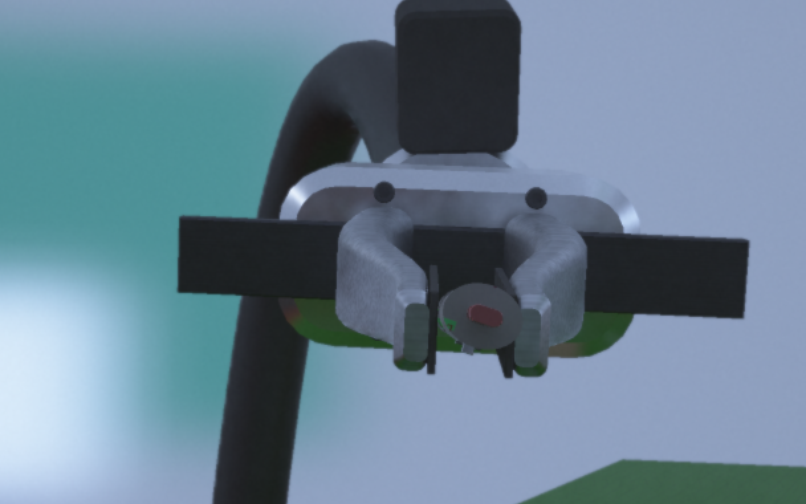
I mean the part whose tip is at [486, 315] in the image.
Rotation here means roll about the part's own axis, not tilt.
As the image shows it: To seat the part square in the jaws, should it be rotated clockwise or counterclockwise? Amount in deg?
Counterclockwise, 16 deg
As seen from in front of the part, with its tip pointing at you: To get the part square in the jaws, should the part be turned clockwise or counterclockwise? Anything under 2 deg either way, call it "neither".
Counterclockwise
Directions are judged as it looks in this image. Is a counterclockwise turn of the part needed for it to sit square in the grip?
Yes
